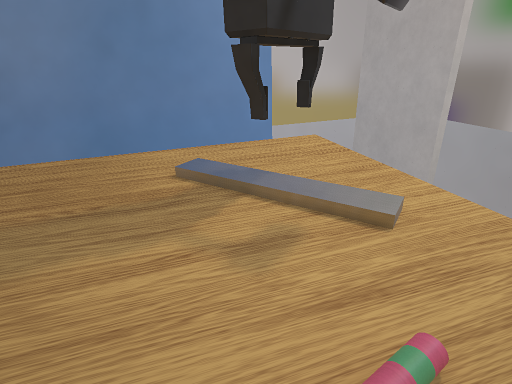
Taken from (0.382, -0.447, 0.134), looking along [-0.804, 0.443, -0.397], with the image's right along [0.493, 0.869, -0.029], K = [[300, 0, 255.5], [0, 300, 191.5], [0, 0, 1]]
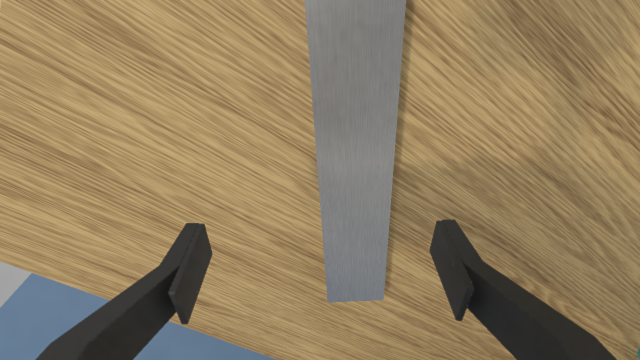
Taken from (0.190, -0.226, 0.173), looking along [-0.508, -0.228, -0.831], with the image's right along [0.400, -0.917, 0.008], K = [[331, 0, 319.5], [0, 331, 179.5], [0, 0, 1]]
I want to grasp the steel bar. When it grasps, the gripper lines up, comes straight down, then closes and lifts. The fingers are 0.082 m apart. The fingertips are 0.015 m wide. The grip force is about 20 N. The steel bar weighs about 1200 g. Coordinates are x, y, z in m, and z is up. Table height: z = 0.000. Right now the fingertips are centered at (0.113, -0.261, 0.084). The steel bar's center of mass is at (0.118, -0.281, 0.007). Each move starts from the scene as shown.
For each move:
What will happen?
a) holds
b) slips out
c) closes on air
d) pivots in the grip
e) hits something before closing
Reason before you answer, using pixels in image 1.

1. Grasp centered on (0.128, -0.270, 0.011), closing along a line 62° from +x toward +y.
Open fingertips: (247, 183) and (321, 180)
Their height above the table: 0.011 m
Way in: a finger hits the steel bar at (247, 183).
Answer: e

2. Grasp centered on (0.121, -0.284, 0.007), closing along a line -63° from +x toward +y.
Open fingertips: (249, 199) and (288, 174)
Their height above the table: 0.007 m
Way in: clear.
The fingers overlap it by 0.006 m from their tips.
Width at the pads: 0.043 m
Once gripped, the pads press on it head-on.
Weight: about 1200 g
Center of mass: (271, 184), 0.002 m horizontally from the middle of where it's gripped
The pads can hold that.
Answer: a

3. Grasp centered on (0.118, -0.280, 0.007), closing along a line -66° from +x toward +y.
Open fingertips: (250, 197) and (290, 174)
Their height above the table: 0.007 m
Way in: clear.
The fingers overlap it by 0.006 m from their tips.
Width at the pads: 0.043 m
Once gripped, the pads press on it head-on.
Weight: about 1200 g
Center of mass: (271, 184), 0.001 m horizontally from the middle of where it's gripped
The pads can hold that.
Answer: a
